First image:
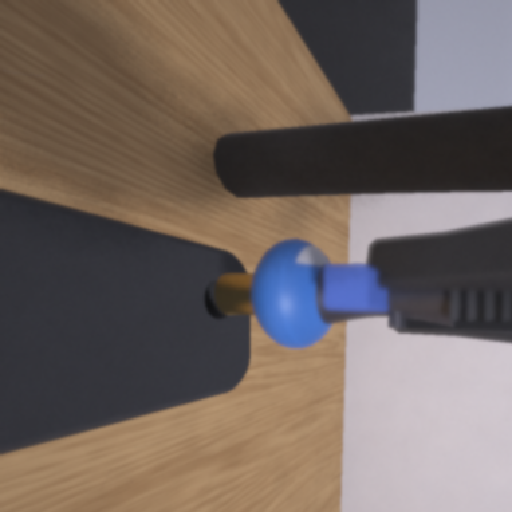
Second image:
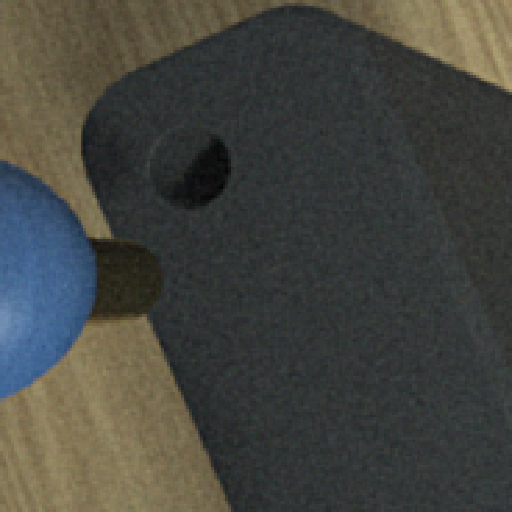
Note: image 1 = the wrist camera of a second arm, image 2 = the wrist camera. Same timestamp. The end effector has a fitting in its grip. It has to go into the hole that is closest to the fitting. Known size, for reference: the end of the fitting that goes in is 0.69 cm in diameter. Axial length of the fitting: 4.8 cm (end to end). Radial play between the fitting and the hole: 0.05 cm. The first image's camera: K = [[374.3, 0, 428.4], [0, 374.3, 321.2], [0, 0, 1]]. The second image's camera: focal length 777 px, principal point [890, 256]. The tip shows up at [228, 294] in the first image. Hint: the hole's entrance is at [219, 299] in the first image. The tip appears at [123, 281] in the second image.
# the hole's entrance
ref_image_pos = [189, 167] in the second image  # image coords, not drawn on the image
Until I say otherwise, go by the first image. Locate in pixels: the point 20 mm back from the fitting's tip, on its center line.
[343, 294]
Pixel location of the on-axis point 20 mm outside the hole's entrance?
[312, 298]
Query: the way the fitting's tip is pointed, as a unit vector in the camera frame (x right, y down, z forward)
[-0.99, -0.01, 0.13]
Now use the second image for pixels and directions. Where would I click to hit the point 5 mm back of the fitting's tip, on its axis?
[57, 281]
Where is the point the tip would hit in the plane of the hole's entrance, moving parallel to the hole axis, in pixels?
[236, 278]
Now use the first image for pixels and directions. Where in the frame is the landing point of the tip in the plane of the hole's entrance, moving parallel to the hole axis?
[171, 294]
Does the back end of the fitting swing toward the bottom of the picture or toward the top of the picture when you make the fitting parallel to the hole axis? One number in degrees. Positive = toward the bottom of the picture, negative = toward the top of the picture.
-1
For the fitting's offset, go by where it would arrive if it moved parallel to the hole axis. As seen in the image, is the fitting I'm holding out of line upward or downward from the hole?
upward
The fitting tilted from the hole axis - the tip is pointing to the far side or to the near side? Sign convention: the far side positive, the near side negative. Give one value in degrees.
-1
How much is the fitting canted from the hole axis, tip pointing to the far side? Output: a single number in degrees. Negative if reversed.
-1
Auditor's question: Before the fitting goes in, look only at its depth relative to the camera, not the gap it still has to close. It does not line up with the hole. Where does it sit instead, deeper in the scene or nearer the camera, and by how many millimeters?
Nearer the camera, 11.6 mm
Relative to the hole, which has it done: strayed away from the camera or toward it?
toward
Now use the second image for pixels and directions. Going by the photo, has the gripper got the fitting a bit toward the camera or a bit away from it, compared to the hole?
A bit toward the camera, 5.3 mm.
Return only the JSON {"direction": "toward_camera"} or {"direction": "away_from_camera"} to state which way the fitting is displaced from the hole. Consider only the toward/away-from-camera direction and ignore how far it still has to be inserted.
{"direction": "toward_camera"}
